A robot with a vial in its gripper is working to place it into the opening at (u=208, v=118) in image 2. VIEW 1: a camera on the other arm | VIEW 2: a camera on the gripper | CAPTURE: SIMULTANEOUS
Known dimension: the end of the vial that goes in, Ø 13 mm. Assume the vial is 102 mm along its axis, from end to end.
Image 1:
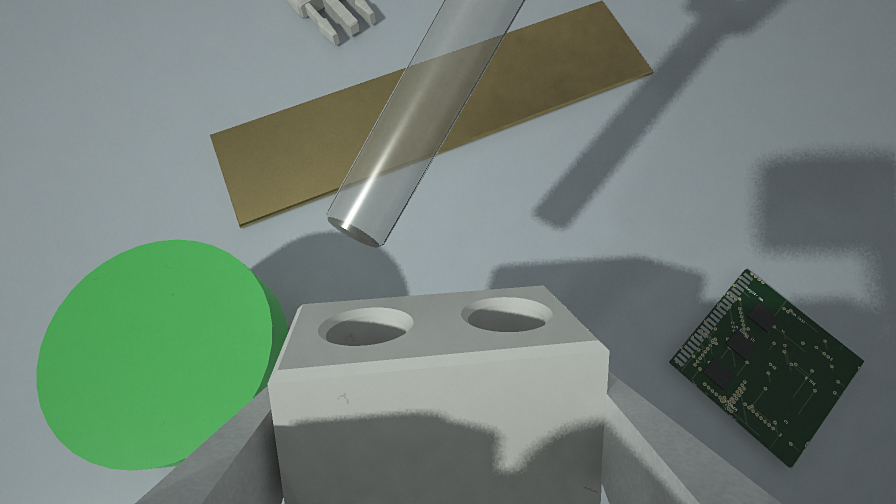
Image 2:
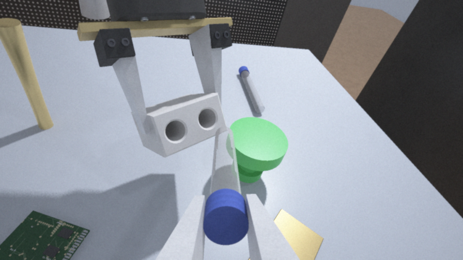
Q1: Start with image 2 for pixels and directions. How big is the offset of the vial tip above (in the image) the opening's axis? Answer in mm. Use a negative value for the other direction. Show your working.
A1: Tip at [224, 134], opening at [208, 118]
Gap along the axis ≈ 15.0 mm
Pushed straight in, it lands at [214, 132]
Its miss has a component of 12.8 px down in the image
Scale that way ≈ 1.32 px/mm
Offset = 12.8 / 1.32 = 9.7 mm
Answer: -9.7
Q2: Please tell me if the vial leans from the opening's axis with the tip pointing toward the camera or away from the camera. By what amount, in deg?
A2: away, 29 degrees
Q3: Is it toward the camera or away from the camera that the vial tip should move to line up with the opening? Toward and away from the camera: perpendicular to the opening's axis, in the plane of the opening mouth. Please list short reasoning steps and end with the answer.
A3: Image 2: tip at [224, 134], opening at [208, 118]
Image 1: tip at [353, 232], opening at [366, 324]
Let g be the gap along the axis, d the offset away from image 2's camera, and s the offset downward in image 2
s ≈ 9.7 mm
In image 2 it looks 12.9 mm out along the axis: 0.48 g + 0.88 d - 0.05 s = 12.9
In image 1 it looks 18.4 mm out along the axis: 0.92 g + 0.2 d + 0.33 s = 18.4
Solving: g = 15.0 mm, d = 7.0 mm
Answer: toward
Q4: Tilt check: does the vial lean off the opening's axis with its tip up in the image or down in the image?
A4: up
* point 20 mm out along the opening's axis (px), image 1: [357, 218]
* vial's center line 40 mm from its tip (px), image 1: [456, 49]
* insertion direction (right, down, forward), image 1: [0.03, 0.96, 0.26]
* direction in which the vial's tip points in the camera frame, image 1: [-0.51, 0.85, 0.14]
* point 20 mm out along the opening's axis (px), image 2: [221, 120]
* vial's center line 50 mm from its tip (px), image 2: [224, 163]
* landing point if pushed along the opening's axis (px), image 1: [359, 302]
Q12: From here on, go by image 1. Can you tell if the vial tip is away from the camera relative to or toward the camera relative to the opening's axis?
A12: away
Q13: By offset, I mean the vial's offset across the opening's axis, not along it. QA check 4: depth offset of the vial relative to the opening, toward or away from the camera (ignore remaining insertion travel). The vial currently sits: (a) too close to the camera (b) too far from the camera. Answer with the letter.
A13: b
